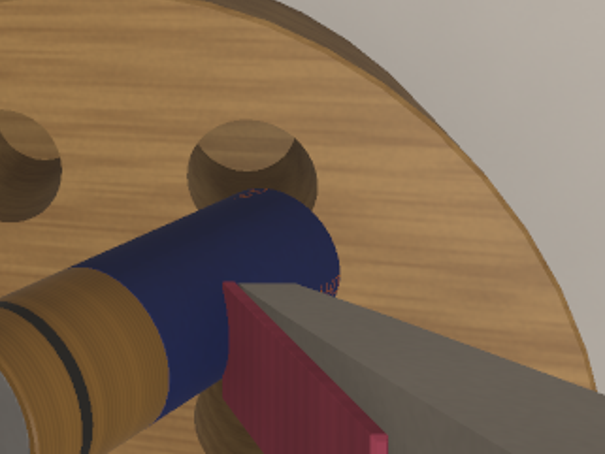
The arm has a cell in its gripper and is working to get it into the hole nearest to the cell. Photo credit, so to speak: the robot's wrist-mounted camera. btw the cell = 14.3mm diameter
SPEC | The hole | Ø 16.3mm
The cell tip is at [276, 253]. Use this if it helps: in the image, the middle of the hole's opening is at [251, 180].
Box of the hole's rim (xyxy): [187, 120, 317, 241]
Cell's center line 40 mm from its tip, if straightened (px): [310, 440]
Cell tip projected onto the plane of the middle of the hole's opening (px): [264, 188]
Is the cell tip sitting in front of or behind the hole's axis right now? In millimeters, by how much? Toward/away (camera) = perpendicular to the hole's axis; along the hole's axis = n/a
Behind, 1 mm
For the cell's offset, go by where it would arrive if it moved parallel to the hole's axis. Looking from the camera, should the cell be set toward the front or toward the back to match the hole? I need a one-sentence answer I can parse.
It should be set toward the front.
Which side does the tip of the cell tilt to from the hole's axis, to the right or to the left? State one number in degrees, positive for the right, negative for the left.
30
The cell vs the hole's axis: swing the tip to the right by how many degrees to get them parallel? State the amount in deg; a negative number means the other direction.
-30
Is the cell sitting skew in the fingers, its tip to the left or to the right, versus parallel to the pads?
Right
